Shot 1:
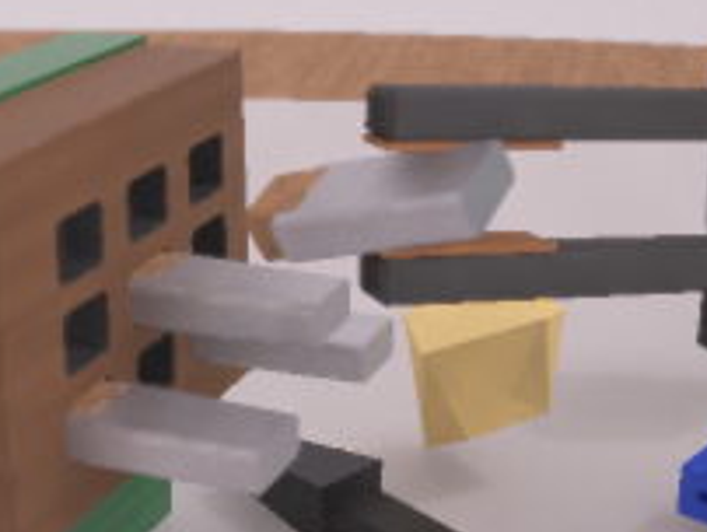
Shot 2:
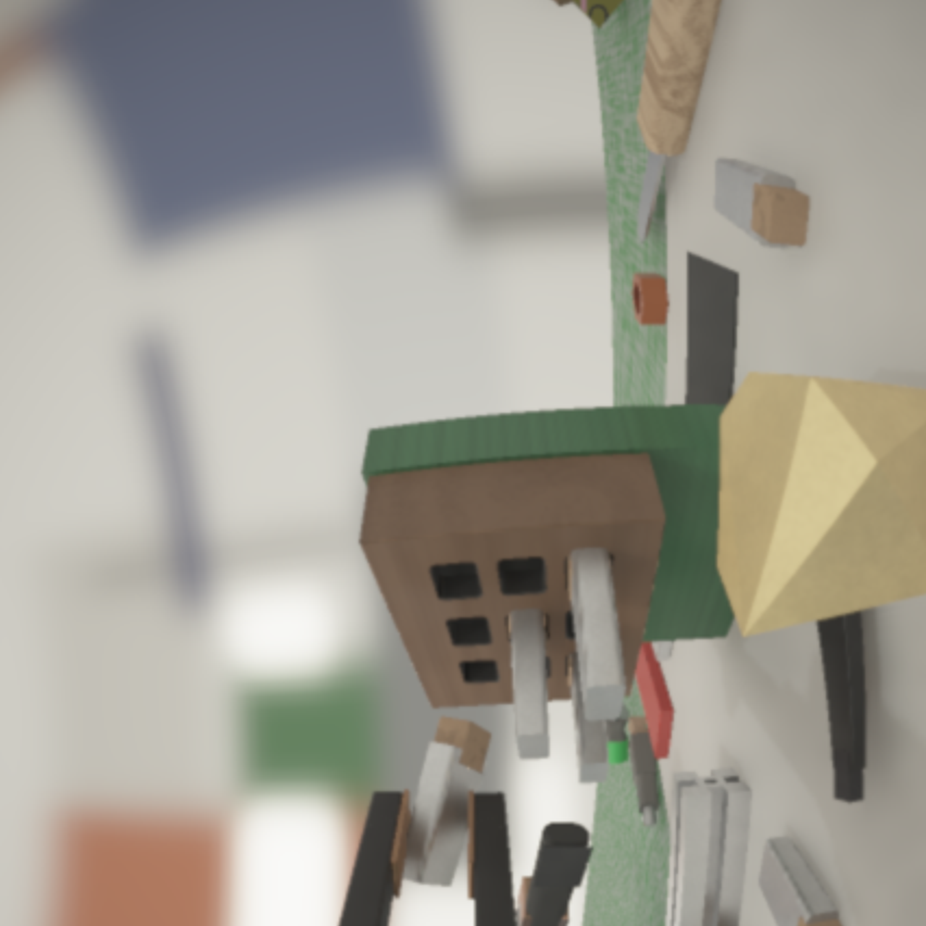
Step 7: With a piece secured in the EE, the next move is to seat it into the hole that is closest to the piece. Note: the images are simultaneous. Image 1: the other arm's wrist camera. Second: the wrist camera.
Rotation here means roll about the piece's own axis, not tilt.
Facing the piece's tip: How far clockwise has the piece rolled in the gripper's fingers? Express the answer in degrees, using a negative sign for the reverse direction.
28
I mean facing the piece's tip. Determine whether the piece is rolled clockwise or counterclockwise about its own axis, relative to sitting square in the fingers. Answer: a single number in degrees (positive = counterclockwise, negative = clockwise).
-28
